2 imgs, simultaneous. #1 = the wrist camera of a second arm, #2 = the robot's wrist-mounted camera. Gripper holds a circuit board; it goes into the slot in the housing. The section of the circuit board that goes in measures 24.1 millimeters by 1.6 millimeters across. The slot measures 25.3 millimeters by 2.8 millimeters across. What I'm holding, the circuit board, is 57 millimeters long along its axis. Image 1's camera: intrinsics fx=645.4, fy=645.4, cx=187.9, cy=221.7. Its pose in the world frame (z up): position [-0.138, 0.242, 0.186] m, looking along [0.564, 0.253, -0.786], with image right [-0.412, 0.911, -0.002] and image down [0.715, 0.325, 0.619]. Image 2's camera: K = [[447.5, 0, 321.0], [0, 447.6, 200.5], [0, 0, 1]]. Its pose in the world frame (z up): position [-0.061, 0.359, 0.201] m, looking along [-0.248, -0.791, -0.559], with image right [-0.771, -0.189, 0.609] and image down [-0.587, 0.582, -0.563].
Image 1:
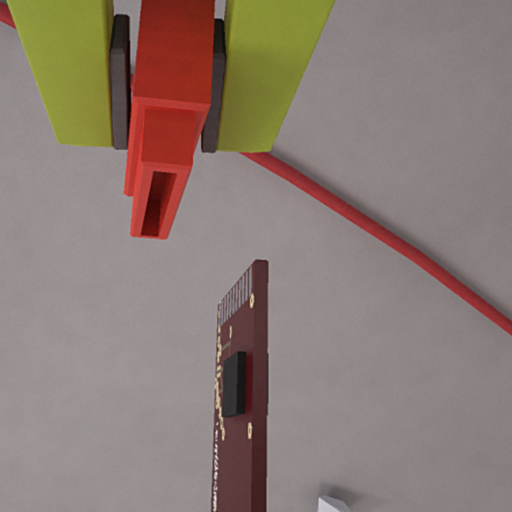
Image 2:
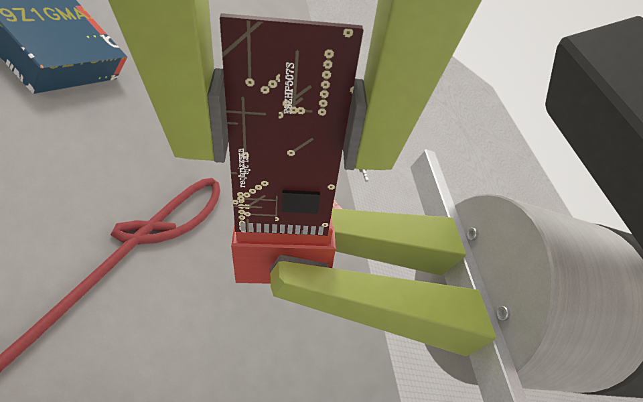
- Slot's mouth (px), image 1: (156, 208)
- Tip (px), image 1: (239, 284)
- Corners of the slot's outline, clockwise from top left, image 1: (153, 170), (177, 173), (158, 236), (140, 235)
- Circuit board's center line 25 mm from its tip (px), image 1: (235, 490)
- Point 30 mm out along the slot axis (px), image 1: (139, 446)
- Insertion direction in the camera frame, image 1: [0.05, -0.95, 0.32]
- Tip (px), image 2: (281, 231)
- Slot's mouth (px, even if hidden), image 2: (284, 220)
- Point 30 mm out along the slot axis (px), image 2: (286, 142)
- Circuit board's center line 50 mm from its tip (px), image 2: (290, 60)
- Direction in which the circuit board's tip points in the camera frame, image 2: [-0.10, 0.67, 0.74]
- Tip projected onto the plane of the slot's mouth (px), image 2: (281, 252)
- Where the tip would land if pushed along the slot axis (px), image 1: (241, 217)
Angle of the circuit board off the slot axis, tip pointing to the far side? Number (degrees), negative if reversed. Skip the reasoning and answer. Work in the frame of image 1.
+1
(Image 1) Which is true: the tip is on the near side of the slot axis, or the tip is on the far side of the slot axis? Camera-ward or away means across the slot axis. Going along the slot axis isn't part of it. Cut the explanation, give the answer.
Far side
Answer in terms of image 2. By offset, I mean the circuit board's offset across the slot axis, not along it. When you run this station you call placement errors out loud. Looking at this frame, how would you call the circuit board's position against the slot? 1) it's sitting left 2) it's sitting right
1
